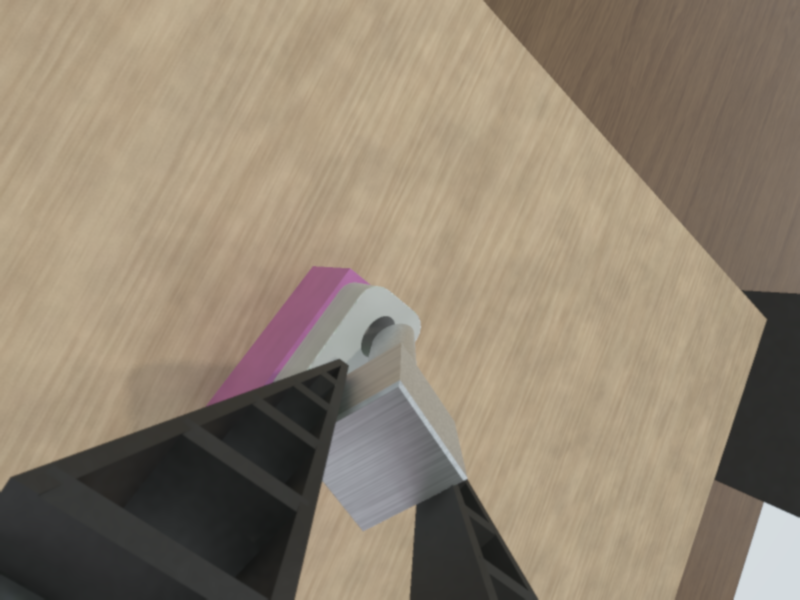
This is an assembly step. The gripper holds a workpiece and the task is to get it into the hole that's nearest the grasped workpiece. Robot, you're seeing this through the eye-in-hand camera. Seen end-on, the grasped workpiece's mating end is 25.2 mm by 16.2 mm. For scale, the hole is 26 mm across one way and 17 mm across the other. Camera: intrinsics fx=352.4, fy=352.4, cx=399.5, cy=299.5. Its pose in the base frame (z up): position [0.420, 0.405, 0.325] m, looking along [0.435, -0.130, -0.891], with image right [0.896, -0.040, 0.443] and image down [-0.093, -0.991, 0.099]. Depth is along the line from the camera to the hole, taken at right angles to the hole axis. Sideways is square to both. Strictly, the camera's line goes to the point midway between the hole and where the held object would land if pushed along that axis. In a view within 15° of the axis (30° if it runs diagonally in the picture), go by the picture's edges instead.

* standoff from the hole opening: 9 mm
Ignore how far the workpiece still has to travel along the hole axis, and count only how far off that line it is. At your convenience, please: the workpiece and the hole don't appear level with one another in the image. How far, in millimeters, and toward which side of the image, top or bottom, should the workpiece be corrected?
Toward the bottom, 2 mm
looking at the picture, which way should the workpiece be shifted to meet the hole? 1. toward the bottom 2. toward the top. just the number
1
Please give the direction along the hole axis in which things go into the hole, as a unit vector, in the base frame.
[0.00, 0.00, -1.00]
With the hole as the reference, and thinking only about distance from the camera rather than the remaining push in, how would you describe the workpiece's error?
Further from the camera than the target
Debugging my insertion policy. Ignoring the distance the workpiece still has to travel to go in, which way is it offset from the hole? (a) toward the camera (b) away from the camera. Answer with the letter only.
b
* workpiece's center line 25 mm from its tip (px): [391, 358]
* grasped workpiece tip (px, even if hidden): [393, 339]
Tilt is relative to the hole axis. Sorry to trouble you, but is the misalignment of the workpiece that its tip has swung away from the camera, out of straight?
Yes
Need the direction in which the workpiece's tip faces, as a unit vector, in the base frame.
[0.46, 0.11, -0.88]
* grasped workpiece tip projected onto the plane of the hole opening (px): [385, 336]
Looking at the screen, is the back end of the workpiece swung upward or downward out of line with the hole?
downward
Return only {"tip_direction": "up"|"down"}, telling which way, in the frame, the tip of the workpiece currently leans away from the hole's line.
{"tip_direction": "up"}
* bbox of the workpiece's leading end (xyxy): [374, 325, 412, 354]
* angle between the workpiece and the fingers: 0 degrees
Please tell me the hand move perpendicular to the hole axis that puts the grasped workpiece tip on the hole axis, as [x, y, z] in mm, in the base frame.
[-4.5, 0.6, 0.0]
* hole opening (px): [378, 336]
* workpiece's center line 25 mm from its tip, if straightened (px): [415, 350]
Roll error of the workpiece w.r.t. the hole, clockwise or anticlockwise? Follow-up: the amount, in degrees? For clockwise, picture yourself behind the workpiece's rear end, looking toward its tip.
17 degrees clockwise
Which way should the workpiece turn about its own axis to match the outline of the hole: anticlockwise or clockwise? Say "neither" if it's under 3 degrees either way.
anticlockwise
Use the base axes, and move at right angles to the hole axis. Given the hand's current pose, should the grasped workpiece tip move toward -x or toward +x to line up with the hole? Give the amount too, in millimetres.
5 mm -x
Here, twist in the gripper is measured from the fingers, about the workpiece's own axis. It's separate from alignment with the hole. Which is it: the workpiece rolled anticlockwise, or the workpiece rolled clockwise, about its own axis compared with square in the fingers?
clockwise
